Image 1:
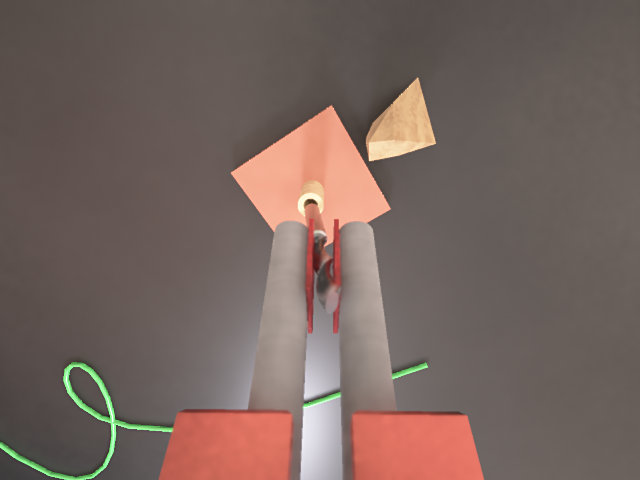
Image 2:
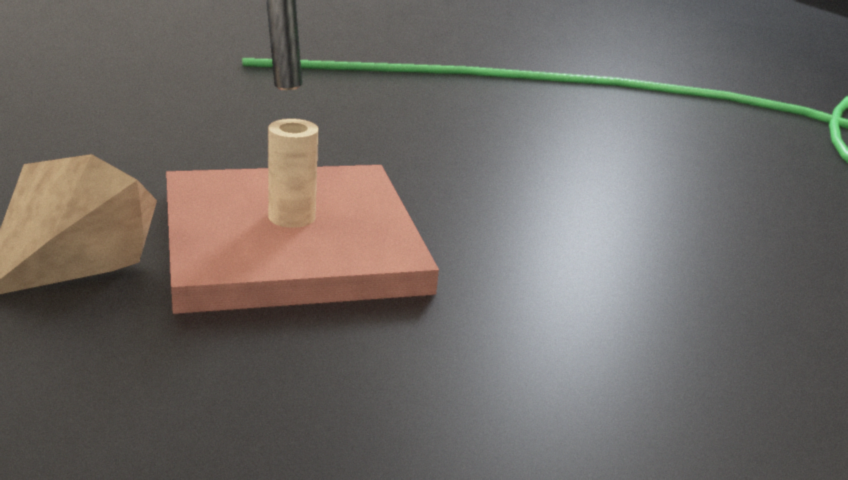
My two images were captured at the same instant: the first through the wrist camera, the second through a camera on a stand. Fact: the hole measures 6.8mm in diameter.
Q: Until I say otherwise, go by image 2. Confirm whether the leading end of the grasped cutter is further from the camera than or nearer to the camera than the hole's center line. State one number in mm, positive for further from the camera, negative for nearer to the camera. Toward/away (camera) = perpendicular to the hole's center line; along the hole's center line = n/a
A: -0.7
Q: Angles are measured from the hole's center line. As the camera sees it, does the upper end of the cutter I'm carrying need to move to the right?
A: Yes
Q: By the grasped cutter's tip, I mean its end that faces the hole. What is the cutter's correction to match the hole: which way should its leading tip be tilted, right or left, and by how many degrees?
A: Left, 5 degrees
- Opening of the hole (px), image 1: (310, 205)
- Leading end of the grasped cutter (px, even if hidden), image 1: (311, 210)
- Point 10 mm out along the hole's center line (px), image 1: (309, 212)
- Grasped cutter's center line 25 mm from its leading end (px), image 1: (316, 232)
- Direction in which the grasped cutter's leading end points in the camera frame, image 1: [-0.10, -0.41, 0.91]
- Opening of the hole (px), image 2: (293, 127)
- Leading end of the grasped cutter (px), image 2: (288, 86)
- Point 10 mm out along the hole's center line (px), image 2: (294, 87)
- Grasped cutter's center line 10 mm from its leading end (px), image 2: (284, 44)
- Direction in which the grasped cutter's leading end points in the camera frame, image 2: [0.02, 0.89, 0.45]
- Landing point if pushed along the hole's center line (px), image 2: (288, 128)
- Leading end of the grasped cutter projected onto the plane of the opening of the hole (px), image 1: (312, 203)
